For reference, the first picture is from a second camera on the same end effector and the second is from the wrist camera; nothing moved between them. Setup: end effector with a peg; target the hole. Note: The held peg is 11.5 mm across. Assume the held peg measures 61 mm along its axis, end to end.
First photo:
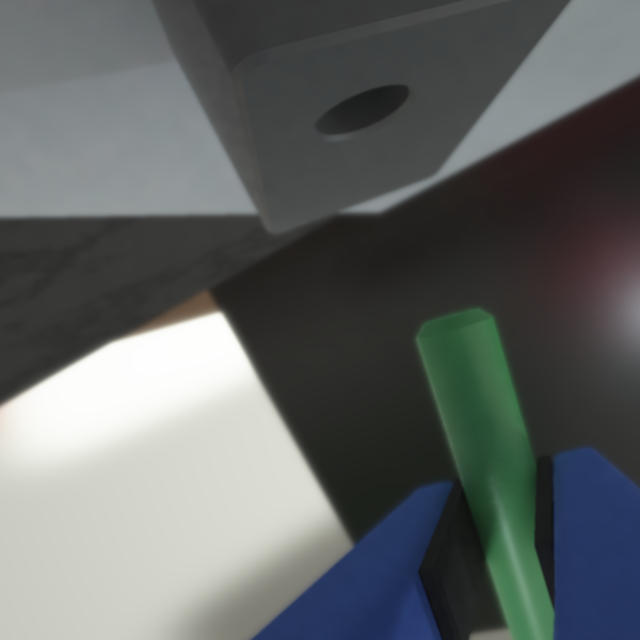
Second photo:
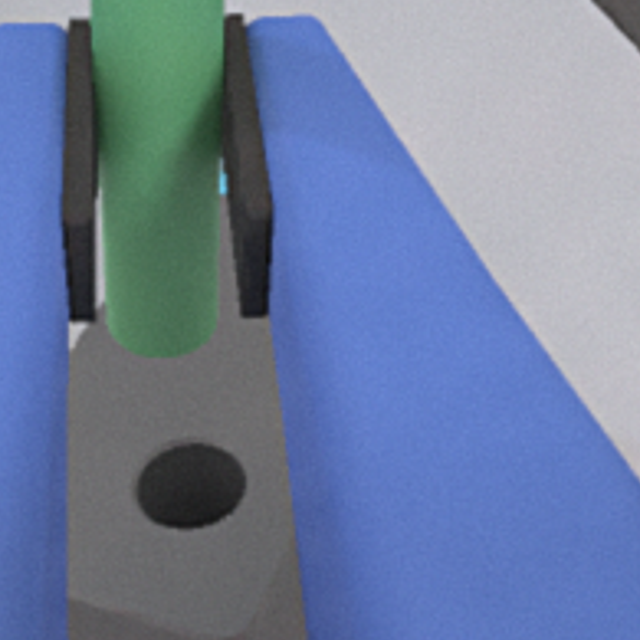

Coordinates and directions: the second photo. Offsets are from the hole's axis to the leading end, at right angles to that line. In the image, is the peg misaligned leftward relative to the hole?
No

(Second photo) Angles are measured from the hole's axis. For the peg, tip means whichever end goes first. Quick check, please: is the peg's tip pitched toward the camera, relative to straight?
No

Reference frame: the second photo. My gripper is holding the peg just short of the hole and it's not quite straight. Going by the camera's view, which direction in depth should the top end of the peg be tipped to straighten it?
Away from the camera

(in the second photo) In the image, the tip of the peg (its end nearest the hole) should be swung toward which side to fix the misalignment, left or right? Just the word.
right
